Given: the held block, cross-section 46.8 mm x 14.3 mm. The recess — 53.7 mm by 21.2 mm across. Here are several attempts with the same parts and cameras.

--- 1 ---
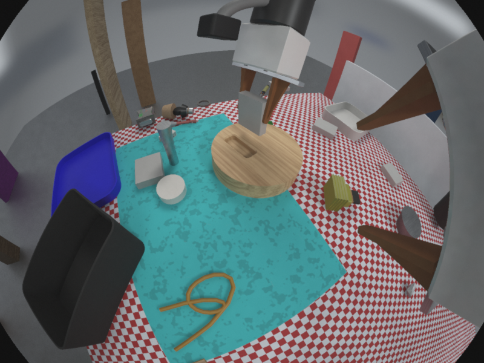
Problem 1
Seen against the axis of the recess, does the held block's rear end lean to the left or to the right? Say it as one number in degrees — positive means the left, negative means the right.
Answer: 2.7
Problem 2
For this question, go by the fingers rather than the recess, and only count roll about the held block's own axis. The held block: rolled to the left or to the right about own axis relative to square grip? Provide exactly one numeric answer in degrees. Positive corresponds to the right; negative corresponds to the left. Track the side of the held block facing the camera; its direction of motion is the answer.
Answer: 0.0
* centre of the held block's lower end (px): [251, 127]
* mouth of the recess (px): [239, 145]

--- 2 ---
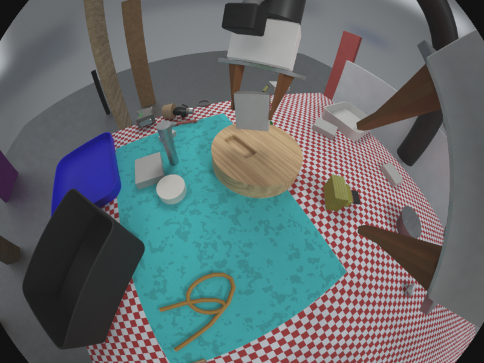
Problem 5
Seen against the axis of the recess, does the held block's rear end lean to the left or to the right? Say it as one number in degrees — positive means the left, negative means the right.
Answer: 7.6
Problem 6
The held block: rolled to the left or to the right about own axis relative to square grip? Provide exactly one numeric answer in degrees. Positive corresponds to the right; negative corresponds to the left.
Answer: 5.7
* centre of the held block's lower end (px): [252, 127]
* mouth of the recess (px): [239, 145]
